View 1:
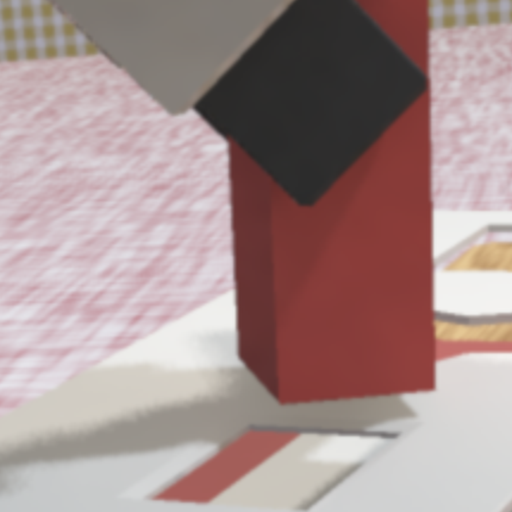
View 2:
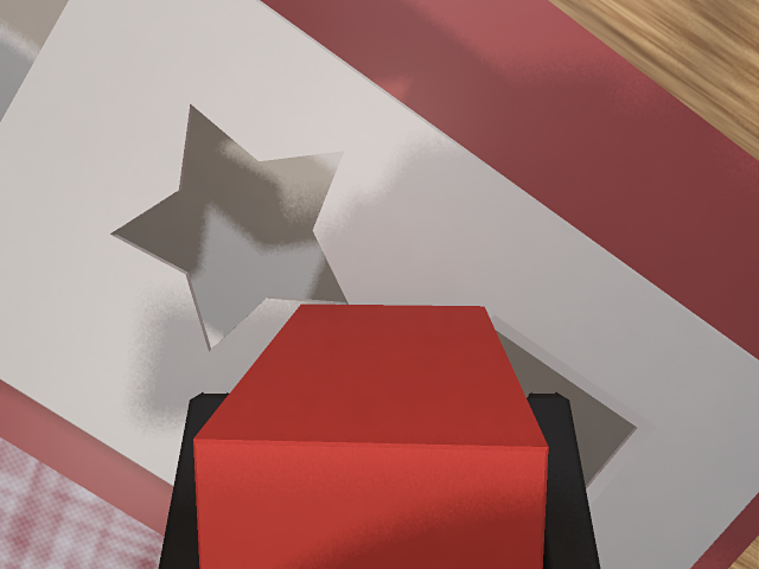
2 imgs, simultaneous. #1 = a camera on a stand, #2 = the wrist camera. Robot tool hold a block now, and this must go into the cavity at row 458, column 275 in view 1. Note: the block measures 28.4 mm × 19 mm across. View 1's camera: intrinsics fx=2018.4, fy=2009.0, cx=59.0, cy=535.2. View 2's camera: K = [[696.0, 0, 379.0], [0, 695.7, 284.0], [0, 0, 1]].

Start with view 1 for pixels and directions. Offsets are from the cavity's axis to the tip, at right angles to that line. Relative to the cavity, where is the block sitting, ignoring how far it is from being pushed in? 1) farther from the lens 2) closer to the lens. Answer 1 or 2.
1
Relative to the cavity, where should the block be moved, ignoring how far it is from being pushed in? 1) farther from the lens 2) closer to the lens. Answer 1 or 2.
2
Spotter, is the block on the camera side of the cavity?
No
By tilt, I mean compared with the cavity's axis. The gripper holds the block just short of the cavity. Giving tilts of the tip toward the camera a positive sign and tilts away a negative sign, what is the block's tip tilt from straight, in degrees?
+2.7°
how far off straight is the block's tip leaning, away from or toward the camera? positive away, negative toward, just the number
-2.7°
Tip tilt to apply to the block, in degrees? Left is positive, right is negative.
-1.5°
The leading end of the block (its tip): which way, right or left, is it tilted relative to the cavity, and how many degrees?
Left, 1.5°
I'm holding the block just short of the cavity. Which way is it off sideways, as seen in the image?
Right.
